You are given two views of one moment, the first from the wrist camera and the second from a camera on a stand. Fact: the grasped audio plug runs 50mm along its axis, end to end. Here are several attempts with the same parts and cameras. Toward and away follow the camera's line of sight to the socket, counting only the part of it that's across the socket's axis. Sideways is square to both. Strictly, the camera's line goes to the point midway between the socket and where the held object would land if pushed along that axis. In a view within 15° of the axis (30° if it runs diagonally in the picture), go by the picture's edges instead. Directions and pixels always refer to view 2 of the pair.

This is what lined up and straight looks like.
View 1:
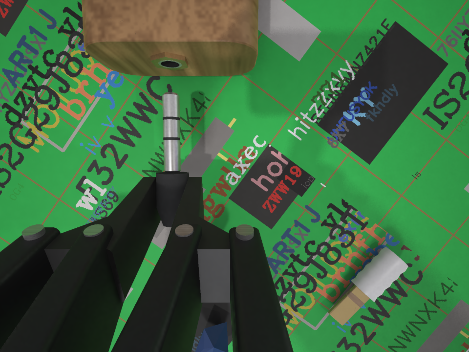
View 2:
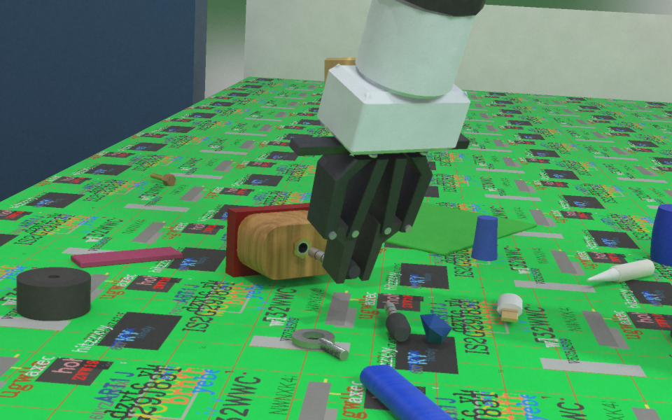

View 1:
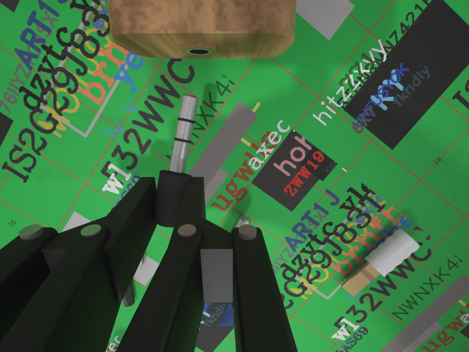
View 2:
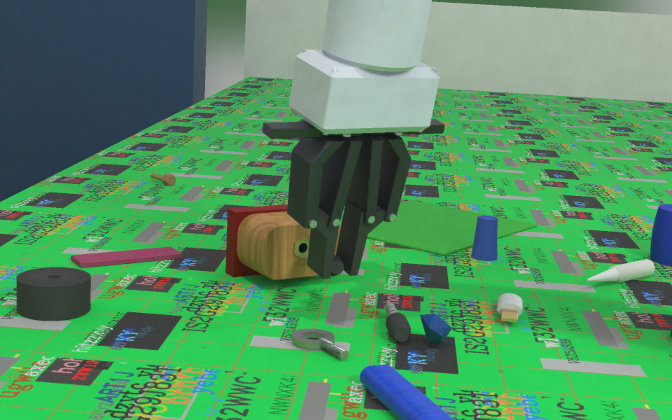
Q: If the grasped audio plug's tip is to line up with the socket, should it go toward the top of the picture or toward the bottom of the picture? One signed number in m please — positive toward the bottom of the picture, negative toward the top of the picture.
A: -0.0032
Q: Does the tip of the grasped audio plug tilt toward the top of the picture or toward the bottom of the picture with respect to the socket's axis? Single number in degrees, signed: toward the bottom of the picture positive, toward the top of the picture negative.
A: 2
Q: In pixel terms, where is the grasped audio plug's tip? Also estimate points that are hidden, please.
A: (309, 256)
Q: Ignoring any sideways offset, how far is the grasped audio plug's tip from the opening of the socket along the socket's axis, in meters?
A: 0.0147 m

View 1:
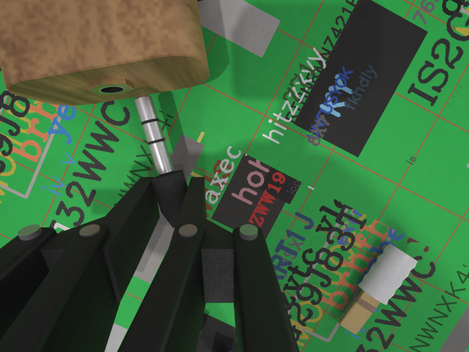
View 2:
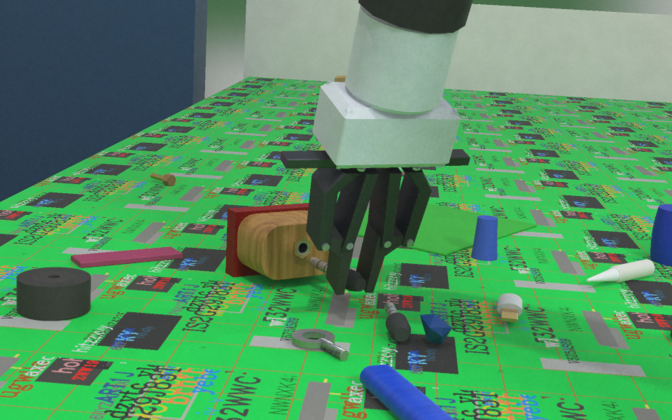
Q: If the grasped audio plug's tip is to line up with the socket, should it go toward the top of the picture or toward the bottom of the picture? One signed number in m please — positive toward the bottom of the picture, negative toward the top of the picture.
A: -0.0050
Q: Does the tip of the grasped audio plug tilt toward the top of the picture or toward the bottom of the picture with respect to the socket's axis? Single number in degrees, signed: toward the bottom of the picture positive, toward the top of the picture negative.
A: 0
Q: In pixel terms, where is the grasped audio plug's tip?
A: (312, 261)
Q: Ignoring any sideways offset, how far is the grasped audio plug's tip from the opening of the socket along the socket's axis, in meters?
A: 0.0014 m

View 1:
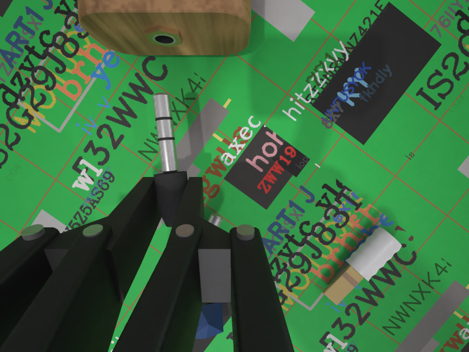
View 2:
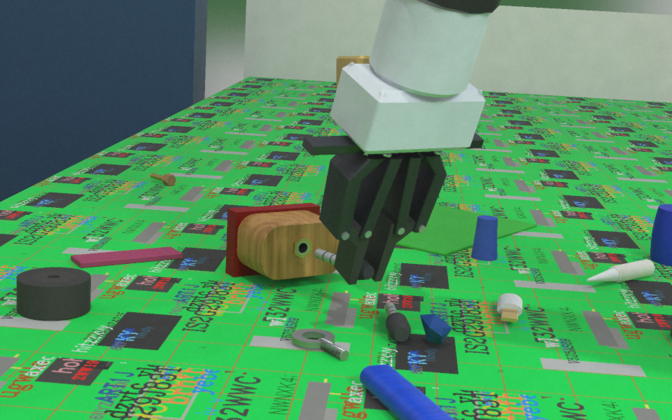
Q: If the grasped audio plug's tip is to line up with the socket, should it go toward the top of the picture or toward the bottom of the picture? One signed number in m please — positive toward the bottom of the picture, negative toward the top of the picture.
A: 0.0009
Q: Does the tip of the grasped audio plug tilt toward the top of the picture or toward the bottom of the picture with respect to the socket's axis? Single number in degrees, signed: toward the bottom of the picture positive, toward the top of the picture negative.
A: 3
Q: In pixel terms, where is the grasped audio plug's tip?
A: (317, 253)
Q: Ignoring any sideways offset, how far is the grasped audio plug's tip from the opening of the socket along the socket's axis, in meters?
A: 0.0204 m

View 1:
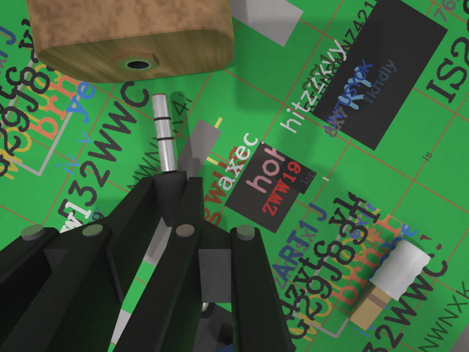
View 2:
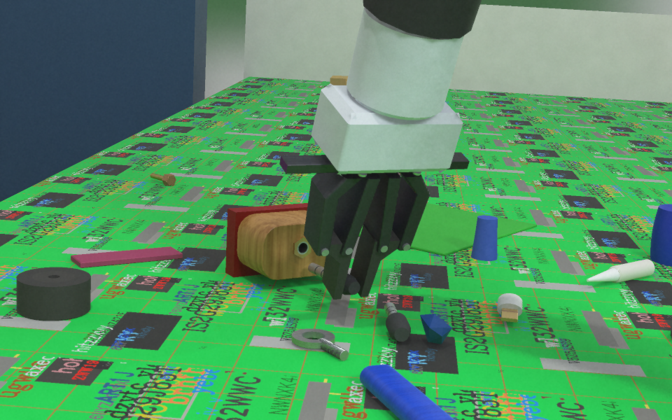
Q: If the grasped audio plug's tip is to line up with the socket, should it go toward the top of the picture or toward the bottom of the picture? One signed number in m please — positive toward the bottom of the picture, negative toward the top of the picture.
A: -0.0086
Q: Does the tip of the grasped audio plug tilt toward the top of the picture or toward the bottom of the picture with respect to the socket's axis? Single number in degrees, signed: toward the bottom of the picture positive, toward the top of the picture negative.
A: 0
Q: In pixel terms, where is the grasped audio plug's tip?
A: (311, 267)
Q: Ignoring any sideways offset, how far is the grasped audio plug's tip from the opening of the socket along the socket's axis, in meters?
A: 0.0073 m
